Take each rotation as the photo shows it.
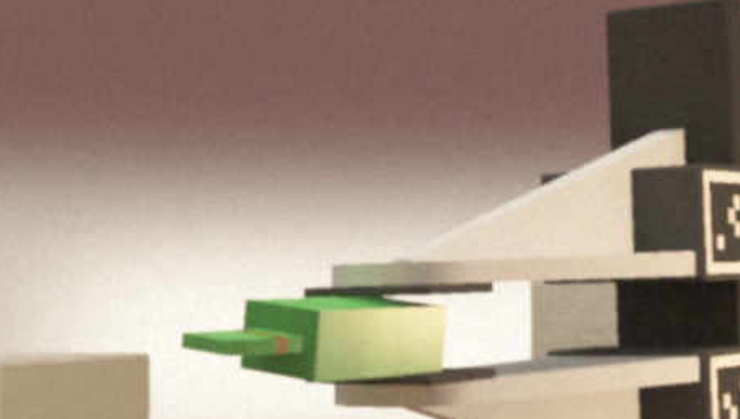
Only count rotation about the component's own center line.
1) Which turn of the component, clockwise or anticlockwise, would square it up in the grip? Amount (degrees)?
7° anticlockwise
